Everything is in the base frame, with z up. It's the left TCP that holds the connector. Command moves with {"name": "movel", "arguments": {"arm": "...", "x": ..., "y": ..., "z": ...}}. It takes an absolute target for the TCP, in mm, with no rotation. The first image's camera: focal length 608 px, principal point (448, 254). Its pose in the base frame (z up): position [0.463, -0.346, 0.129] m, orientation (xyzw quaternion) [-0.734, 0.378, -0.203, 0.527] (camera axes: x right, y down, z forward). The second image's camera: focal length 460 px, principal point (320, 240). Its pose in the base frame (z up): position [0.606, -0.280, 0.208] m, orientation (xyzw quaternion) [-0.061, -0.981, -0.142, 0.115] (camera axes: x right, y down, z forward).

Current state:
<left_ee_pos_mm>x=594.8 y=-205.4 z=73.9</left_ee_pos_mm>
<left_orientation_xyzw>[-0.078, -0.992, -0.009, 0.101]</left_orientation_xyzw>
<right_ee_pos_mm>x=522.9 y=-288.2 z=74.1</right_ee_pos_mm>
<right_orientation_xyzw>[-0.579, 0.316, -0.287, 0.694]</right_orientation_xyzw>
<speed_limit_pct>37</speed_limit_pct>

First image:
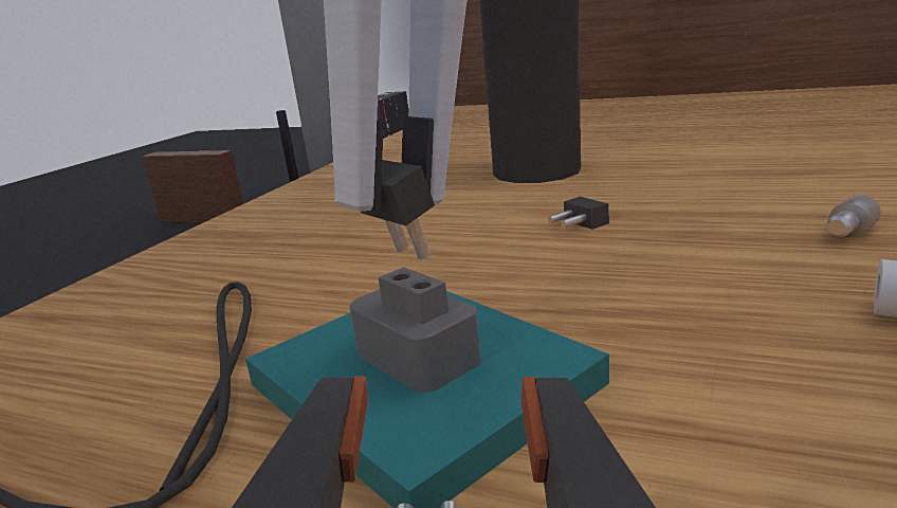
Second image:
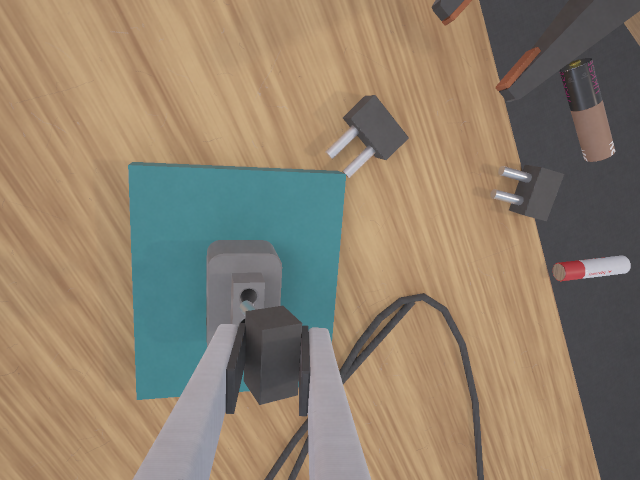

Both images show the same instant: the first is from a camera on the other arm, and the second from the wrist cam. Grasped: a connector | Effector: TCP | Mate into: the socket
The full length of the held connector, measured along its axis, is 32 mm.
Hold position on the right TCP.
{"name": "movel", "arguments": {"arm": "right", "x": 522.9, "y": -288.2, "z": 74.1}}
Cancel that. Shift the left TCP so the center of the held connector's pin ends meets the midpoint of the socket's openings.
{"name": "movel", "arguments": {"arm": "left", "x": 592.8, "y": -204.4, "z": 63.7}}
